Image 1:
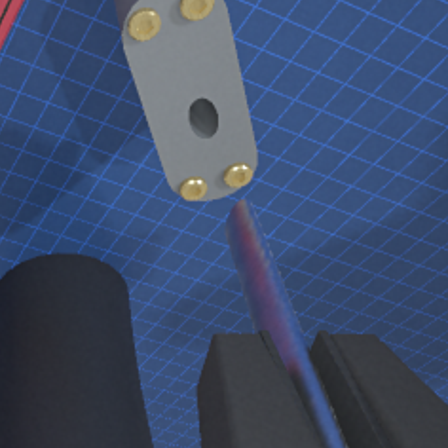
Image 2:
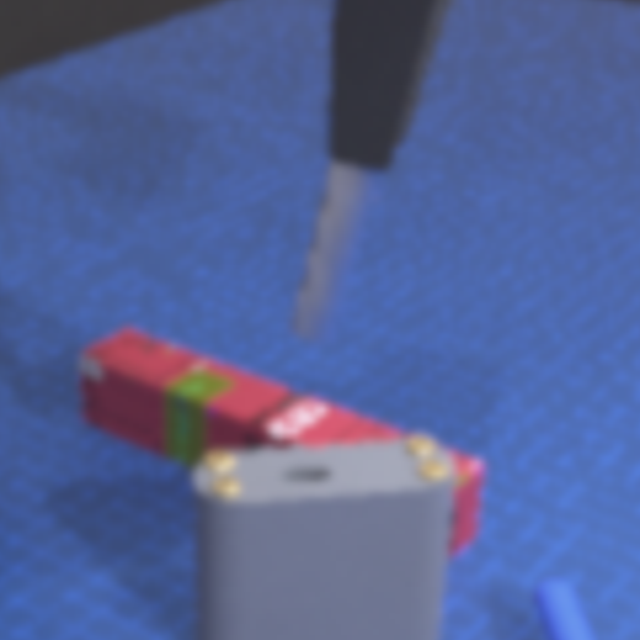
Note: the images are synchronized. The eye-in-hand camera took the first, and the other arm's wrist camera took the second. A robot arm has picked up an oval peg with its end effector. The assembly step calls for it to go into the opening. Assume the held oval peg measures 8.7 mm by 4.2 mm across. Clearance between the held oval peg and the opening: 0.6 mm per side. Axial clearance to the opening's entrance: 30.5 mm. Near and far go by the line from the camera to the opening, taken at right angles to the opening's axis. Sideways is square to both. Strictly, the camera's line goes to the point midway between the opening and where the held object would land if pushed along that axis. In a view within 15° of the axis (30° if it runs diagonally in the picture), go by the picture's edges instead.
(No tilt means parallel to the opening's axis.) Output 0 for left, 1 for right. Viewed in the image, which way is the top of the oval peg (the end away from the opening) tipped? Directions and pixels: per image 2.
1

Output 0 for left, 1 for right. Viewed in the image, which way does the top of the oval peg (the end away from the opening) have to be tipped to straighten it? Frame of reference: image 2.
0

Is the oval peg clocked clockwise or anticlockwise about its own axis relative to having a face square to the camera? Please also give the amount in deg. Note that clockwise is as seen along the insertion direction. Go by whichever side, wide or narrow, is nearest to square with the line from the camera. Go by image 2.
Hard to tell from this view: somewhere between 29.0° clockwise and 23.0° anticlockwise. A closer look or another angle would help.

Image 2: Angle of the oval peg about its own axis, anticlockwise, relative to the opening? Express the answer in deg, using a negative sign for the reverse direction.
-25.4

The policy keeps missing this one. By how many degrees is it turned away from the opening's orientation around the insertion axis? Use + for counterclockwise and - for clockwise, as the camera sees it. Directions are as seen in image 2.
-25.4°

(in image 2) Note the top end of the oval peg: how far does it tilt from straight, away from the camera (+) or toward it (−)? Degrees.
2.2°

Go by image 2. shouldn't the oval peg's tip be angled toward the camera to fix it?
no

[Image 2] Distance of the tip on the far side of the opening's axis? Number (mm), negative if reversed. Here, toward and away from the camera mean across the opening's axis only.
-0.5
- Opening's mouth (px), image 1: (203, 118)
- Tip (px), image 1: (239, 221)
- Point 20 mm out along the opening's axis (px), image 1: (223, 183)
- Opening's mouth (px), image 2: (305, 474)
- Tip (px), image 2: (311, 335)
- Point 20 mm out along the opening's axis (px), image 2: (308, 384)
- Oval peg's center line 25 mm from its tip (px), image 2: (345, 208)
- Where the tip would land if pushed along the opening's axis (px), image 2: (306, 476)
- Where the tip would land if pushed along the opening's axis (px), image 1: (206, 117)
